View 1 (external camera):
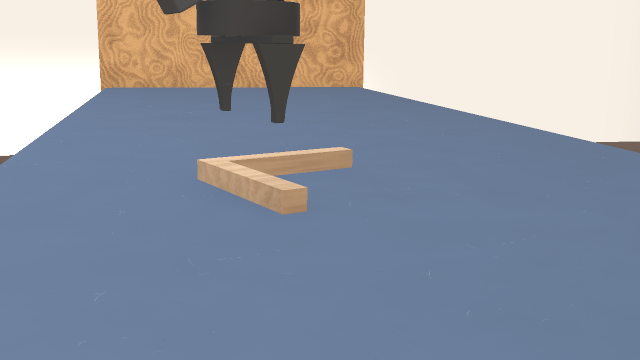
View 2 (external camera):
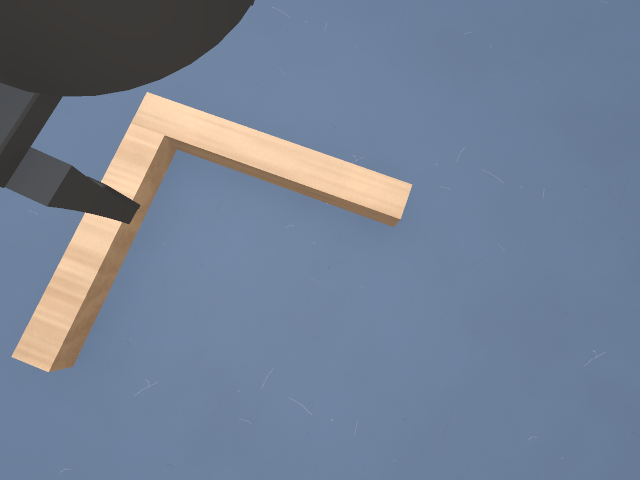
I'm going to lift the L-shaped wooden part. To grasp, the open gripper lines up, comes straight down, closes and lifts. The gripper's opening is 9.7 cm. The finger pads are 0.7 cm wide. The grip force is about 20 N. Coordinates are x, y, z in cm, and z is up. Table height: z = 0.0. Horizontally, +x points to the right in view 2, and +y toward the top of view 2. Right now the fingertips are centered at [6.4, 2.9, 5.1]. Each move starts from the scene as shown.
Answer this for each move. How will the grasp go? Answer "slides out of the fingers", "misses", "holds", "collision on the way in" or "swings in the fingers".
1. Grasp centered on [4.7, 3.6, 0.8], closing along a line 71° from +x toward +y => holds
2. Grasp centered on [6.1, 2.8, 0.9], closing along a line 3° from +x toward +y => slides out of the fingers
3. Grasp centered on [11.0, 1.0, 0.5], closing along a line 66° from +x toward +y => holds
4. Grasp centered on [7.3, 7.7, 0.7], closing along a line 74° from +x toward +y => collision on the way in
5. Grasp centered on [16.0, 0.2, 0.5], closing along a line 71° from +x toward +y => holds
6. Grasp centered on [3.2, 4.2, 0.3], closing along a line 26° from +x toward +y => slides out of the fingers
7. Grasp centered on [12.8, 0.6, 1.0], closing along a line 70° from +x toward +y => holds
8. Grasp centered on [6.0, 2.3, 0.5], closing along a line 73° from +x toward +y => holds
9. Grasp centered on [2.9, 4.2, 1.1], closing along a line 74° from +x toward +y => collision on the way in
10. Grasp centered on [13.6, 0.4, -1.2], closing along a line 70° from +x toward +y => collision on the way in
